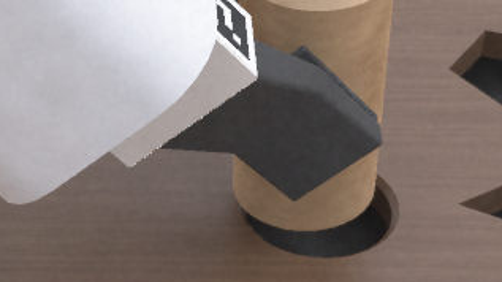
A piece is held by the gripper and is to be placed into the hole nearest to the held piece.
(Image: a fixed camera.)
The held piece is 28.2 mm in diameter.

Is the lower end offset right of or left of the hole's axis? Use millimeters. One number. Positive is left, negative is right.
3.5
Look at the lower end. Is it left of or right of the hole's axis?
Left
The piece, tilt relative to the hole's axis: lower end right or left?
Right
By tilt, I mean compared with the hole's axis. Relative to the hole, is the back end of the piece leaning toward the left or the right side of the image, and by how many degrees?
Toward the left side, 3 degrees
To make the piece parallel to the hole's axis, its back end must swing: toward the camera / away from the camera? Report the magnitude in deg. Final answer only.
Away, 1 degree
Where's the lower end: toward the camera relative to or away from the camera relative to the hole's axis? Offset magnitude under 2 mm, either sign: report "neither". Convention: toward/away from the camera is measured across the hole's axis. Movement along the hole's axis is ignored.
neither
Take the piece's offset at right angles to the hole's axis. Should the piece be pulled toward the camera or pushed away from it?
pulled
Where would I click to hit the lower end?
(302, 191)
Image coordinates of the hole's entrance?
(318, 204)
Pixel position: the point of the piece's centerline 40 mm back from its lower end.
(313, 29)
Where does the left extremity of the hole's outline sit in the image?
(245, 196)
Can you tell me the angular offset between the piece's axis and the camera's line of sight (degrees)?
49 degrees
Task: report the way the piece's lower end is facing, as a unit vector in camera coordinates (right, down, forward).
[0.09, 0.69, 0.72]
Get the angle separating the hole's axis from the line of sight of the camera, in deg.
50 degrees
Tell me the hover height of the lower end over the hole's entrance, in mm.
2.1 mm
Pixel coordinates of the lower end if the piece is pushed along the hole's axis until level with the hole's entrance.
(301, 199)
